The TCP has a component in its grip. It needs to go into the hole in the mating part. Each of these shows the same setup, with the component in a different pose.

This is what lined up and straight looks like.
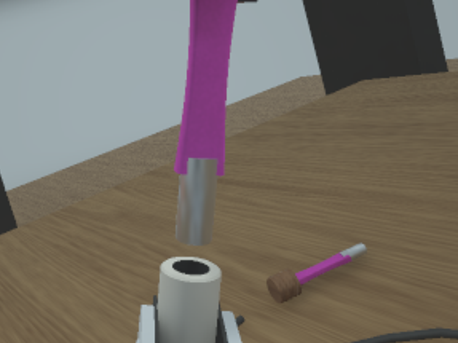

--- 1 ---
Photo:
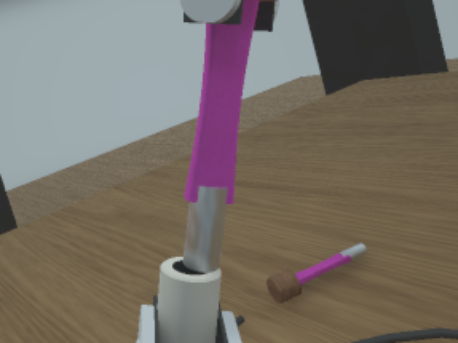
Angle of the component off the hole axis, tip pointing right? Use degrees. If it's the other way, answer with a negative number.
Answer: -2

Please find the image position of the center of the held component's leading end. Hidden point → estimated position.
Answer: [200, 265]

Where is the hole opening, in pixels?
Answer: [191, 267]
